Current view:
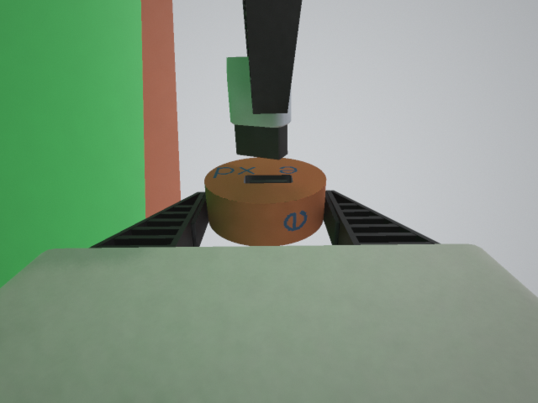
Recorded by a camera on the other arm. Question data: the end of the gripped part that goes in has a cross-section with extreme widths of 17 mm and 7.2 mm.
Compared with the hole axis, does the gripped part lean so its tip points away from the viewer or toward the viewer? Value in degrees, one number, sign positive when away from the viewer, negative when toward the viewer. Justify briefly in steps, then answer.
If it were straight, the gripped part would be seen about 72° from end-on
It's seen about 73° from end-on
Its back end leans 73 - 72 = 1° away from the viewer, so its tip points toward the viewer
Answer: -1
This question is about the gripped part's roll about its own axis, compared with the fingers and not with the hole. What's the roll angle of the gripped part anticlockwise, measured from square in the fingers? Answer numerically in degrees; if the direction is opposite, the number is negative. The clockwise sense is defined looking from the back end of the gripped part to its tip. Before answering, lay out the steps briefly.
Across its tip, its midline runs from (241, 152) to (284, 157)
Square in the fingers, that would run from (237, 155) to (286, 153)
So it's rolled about 31° clockwise
Answer: -31
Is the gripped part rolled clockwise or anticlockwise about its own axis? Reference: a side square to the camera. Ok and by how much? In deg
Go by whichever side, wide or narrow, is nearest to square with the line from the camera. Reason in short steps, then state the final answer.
Across its tip, its midline runs from (241, 152) to (284, 157)
Square to the camera, that would run from (237, 155) to (286, 153)
So it's rolled about 28° clockwise
Answer: 28° clockwise
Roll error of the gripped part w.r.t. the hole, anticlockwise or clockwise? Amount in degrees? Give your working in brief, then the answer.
Across its tip, its midline runs from (241, 152) to (284, 157)
Matched to the hole, that would run from (237, 155) to (286, 153)
So it's rolled about 27° clockwise
Answer: 27° clockwise
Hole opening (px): (268, 178)
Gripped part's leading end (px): (261, 154)
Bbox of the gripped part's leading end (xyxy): [235, 149, 288, 160]
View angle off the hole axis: 67°
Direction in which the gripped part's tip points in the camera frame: [0.03, 0.90, 0.43]
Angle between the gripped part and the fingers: 2°
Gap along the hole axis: 9.2 mm
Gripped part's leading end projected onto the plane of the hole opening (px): (262, 179)
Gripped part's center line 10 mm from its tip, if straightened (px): (261, 125)
